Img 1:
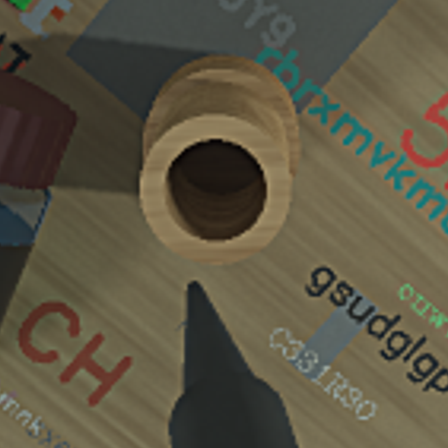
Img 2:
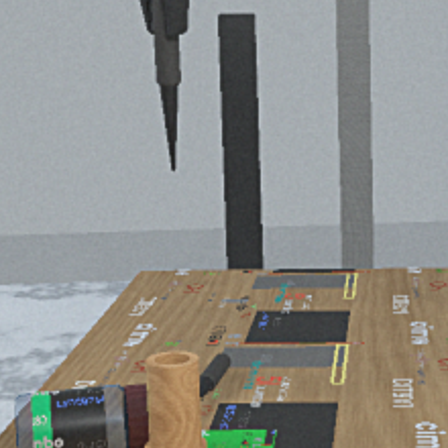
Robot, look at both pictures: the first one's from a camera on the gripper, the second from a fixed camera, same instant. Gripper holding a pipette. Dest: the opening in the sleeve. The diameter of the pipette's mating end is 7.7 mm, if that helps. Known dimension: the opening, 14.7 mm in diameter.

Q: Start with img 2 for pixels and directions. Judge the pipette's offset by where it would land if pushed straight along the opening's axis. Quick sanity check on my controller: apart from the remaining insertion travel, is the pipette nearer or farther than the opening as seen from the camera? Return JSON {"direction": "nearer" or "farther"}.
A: {"direction": "farther"}
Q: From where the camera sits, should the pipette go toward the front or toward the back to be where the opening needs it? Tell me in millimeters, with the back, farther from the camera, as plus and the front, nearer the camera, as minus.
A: -2 mm
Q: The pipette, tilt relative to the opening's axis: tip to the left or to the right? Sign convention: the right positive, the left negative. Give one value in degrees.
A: 1
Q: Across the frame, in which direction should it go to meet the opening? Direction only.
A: left
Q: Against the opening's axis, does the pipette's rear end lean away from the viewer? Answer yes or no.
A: No
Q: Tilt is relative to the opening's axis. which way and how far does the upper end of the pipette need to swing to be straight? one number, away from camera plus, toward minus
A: +8°
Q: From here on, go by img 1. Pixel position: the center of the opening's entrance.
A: (215, 190)
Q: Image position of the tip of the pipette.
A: (194, 288)
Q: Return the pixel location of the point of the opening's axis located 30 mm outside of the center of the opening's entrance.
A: (209, 234)
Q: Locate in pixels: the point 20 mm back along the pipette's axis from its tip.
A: (211, 356)
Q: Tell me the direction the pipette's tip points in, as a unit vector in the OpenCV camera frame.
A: [-0.12, -0.42, 0.90]
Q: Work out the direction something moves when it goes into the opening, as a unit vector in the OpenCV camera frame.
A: [-0.01, -0.35, 0.94]
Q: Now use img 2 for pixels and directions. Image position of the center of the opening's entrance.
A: (172, 359)
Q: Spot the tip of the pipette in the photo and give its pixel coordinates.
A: (173, 171)
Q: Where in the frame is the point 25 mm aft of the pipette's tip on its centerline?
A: (170, 110)
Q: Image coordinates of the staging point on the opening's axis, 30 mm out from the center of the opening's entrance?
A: (169, 288)
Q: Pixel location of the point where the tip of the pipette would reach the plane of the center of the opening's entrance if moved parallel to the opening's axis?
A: (181, 356)
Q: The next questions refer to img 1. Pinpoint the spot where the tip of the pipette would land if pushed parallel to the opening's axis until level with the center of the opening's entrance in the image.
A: (214, 158)
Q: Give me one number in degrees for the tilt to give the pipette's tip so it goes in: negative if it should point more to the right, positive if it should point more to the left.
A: -6°
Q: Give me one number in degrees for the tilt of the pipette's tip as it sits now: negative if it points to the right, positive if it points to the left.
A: +6°
